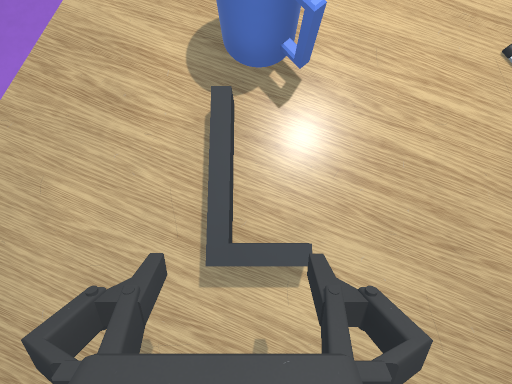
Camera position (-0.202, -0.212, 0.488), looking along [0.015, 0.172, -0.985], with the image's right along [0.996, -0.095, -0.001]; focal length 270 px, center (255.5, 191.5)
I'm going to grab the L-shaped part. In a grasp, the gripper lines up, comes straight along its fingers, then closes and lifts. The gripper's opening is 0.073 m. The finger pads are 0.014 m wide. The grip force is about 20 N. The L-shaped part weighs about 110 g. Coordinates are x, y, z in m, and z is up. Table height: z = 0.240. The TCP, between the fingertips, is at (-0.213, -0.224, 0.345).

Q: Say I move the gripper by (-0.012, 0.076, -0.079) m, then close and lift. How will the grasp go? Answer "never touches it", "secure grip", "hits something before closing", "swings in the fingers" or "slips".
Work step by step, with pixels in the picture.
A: Open fingertips: (178, 165) and (264, 165)
Their height above the table: 0.026 m
Way in: clear.
The fingers overlap it by 0.015 m from their tips.
Width at the pads: 0.016 m
Once gripped, the pads press on it head-on.
Weight: about 110 g
Center of mass: (235, 198)
The pads can hold that.
Answer: secure grip

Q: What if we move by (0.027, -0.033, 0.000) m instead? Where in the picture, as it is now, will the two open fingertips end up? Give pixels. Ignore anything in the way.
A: (223, 328) and (371, 328)

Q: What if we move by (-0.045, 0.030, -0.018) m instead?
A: (97, 217) and (220, 217)

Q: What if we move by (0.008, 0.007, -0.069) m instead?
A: (205, 245) and (299, 245)
